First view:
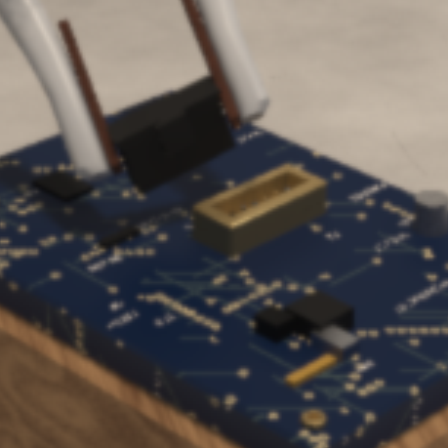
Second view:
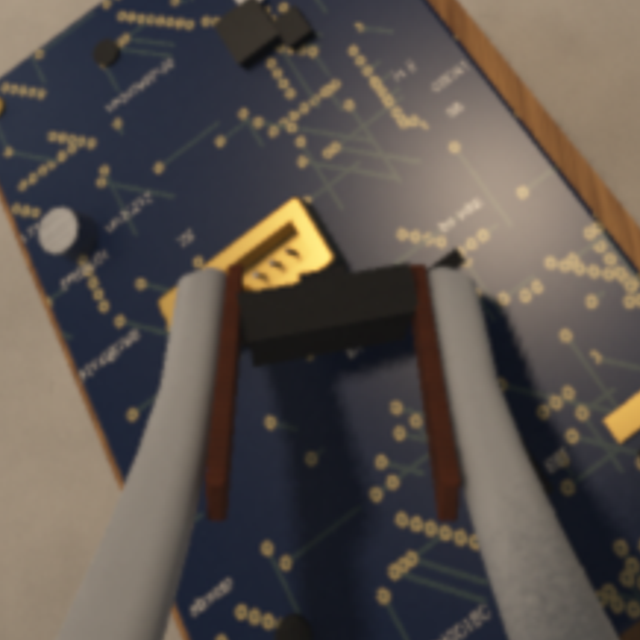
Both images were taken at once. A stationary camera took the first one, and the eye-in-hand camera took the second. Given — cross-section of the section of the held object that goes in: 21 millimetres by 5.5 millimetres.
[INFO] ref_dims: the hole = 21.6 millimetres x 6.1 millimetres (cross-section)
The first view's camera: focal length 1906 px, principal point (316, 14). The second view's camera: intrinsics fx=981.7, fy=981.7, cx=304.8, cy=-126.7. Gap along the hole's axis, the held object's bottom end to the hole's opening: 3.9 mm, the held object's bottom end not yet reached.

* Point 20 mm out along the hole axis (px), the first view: (261, 99)
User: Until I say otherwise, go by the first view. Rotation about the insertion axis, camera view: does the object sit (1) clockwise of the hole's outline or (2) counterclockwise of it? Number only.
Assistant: 1
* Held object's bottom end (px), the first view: (183, 164)
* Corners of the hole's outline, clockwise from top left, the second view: (176, 305), (291, 218), (312, 254), (195, 343)
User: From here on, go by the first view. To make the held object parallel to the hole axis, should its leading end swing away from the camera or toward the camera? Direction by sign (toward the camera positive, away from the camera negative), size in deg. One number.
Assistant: 16
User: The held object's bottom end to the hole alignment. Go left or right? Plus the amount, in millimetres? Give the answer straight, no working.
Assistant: Right, 15.0 mm
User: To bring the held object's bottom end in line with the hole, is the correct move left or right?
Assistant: Right
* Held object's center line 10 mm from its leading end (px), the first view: (169, 127)
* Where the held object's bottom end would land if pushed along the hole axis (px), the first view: (183, 182)
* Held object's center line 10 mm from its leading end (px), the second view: (327, 312)
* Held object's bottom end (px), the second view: (325, 332)
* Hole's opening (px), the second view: (243, 280)
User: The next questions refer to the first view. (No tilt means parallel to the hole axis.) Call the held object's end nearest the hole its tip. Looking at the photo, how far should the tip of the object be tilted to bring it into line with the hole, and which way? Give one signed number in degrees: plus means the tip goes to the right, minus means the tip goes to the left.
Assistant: -15°
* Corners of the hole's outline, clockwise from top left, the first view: (209, 205), (287, 170), (310, 180), (231, 216)
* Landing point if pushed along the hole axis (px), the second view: (333, 333)
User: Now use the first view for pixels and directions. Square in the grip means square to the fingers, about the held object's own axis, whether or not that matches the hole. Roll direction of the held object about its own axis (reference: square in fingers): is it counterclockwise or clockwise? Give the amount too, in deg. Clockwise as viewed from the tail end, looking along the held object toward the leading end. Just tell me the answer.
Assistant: Counterclockwise, 10°
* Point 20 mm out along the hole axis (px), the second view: (189, 269)
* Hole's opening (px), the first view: (260, 193)
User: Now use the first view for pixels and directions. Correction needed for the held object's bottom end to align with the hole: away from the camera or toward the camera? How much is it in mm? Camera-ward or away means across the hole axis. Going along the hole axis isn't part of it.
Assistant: Toward, 4.4 mm
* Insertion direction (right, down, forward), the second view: [0.31, 0.43, 0.85]
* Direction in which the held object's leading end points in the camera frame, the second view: [0.00, 0.63, 0.78]
